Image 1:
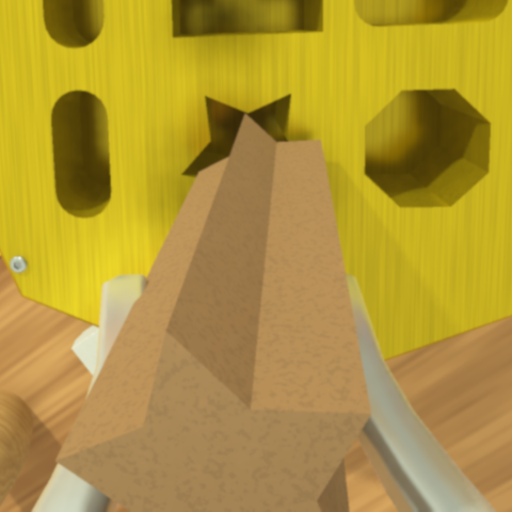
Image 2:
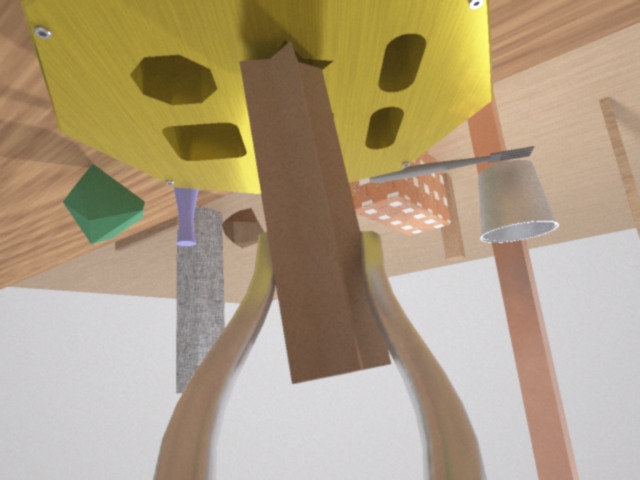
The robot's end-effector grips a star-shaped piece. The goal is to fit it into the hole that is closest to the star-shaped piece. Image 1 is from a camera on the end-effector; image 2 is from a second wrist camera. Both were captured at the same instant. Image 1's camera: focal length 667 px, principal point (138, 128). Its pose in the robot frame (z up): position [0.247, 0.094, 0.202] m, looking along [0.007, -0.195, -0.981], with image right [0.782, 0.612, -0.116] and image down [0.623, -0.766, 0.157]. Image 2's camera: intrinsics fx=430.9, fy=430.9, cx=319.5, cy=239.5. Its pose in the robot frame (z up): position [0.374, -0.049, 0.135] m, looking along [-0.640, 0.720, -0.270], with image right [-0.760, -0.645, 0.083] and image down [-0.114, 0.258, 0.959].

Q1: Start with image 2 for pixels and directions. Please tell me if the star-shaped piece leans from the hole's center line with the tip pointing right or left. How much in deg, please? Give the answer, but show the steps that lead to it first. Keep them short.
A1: Tip at (278, 74)
50 mm back along its center line: (300, 185)
If it were straight, that would be at (286, 189)
The difference has a component of 14.2 px right
At about 2.71 px/mm, that's 14.2 / 2.71 = 5.2 mm
Its rear end leans asin(5.2 / 50) = 6° that way, so its tip points left
=> Left, 6°
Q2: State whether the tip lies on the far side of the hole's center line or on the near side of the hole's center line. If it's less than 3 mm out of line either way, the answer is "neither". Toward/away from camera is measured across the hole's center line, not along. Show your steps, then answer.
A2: Tip at (278, 74), hole at (288, 73)
Gap along the axis ≈ 4.3 mm
Pushed straight in, it lands at (278, 65)
Its miss has a component of 8.7 px to the near side
Scale that way ≈ 1.59 px/mm
Offset = 8.7 / 1.59 = 5.5 mm
=> Near side
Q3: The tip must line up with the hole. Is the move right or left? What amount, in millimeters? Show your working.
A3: Tip at (278, 74), hole at (288, 73)
Gap along the axis ≈ 4.3 mm
Pushed straight in, it lands at (278, 65)
Its miss has a component of 10.0 px left
Scale that way ≈ 2.43 px/mm
Offset = 10.0 / 2.43 = 4.1 mm
=> Right, 4.1 mm
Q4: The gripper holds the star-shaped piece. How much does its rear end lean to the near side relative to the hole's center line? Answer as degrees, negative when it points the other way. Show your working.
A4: If it were straight, the star-shaped piece would be seen about 53° from end-on
It's seen about 50° from end-on
Its rear end leans 53 - 50 = 3° to the near side, so its tip points to the far side
=> 3
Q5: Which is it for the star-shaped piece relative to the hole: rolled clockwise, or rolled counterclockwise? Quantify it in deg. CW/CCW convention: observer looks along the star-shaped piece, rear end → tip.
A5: Clockwise, 20°
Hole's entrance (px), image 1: (248, 152)
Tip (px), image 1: (264, 175)
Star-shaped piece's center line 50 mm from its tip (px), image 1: (254, 243)
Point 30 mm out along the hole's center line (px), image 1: (254, 176)
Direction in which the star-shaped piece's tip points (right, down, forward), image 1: [0.22, -0.21, 0.95]
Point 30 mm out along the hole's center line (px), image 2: (293, 138)
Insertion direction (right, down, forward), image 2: [-0.08, -0.96, 0.27]
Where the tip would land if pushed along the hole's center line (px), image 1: (263, 171)
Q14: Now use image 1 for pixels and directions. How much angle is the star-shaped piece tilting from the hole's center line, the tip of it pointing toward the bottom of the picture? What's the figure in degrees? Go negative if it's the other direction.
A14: -3
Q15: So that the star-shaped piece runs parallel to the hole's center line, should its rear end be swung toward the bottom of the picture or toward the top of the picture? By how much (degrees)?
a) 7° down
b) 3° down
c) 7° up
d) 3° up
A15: d
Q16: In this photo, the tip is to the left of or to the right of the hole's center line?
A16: Right
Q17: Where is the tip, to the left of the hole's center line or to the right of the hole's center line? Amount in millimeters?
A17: Right, 4.1 mm
